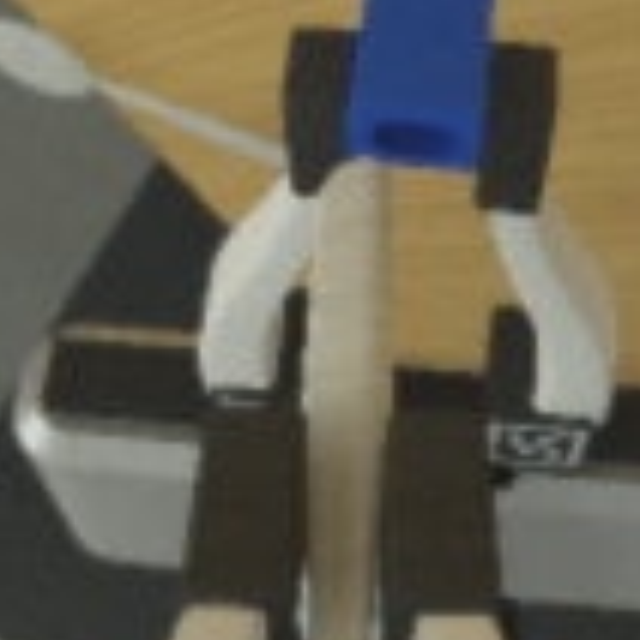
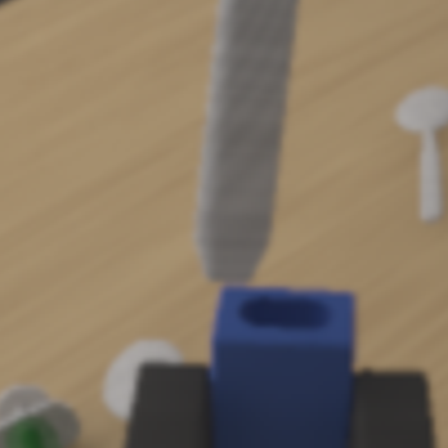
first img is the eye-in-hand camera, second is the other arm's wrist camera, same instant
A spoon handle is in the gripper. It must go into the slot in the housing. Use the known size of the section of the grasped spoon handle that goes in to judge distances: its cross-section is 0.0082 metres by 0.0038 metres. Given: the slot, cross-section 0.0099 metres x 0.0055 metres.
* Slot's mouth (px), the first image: (414, 140)
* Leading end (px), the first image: (356, 169)
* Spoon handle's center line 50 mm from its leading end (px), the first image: (344, 506)
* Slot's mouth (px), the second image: (286, 312)
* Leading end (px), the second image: (228, 279)
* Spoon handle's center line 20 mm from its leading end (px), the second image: (250, 78)
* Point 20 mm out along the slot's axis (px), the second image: (292, 134)
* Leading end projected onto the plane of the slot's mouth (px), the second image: (228, 313)
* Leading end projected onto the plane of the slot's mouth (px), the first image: (360, 139)
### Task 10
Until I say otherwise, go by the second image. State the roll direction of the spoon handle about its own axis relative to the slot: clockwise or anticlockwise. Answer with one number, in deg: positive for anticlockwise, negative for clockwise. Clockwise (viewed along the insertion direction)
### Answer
31
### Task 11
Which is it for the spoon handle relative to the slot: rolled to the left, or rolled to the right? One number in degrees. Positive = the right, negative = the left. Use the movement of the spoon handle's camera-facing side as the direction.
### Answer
31
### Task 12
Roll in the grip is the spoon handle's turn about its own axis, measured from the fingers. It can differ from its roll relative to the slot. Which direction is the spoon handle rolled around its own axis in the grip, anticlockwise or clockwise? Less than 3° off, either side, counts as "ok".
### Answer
Anticlockwise
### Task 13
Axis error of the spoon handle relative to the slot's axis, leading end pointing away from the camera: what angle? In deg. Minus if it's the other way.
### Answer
-21
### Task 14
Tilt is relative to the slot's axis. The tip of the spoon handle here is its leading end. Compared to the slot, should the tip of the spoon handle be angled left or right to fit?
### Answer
Right.
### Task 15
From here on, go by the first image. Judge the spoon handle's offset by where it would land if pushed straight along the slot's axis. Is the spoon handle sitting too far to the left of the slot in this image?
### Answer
Yes
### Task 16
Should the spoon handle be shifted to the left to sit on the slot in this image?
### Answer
No
